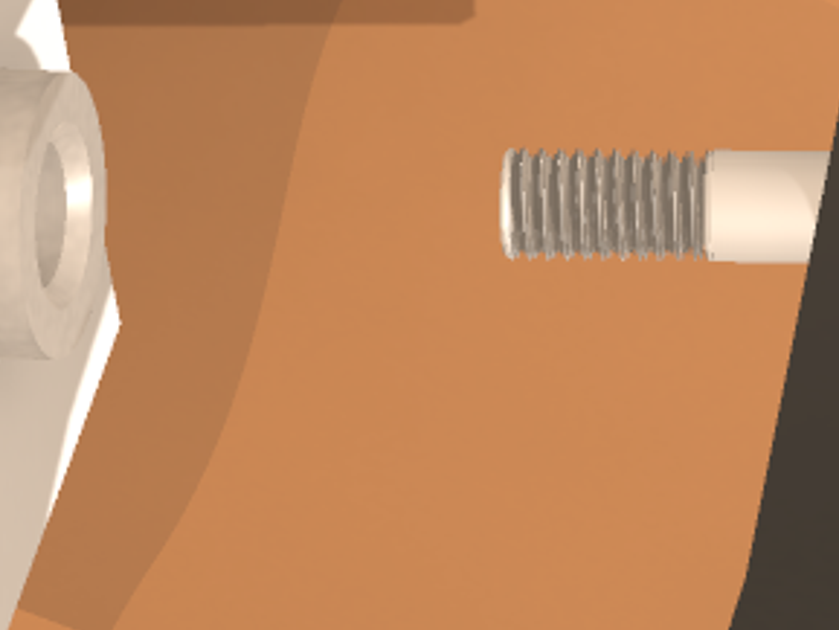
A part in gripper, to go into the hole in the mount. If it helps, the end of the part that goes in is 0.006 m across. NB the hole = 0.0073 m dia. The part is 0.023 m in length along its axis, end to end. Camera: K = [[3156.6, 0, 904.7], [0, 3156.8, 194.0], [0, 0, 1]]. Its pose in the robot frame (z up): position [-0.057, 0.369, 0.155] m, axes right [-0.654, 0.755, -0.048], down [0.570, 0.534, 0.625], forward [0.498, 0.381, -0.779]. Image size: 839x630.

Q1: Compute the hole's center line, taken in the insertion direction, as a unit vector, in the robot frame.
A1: [0.65, -0.76, 0.00]
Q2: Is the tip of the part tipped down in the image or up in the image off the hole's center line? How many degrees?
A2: Down, 1.5°
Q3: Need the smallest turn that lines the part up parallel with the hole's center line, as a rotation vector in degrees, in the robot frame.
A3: [2, 1, 0]
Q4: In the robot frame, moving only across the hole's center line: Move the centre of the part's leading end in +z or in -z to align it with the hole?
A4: +z
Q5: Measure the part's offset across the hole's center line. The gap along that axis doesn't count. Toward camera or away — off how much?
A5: 8.2 mm away from the camera.
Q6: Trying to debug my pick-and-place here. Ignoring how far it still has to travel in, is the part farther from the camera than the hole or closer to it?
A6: Farther
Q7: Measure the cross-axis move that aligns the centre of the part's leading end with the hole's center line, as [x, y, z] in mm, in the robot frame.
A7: [-3.1, -2.7, 7.2]
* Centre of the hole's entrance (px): [64, 215]
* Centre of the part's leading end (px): [506, 203]
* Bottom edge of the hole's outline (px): [61, 289]
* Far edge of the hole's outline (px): [86, 216]
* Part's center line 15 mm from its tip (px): [794, 206]
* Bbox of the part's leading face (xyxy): [499, 148, 513, 258]
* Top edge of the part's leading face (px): [507, 147]
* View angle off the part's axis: 82.6°
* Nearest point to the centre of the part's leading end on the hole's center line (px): [479, 230]
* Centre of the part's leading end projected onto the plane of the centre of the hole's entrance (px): [112, 189]
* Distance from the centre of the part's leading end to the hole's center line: 8.3 mm
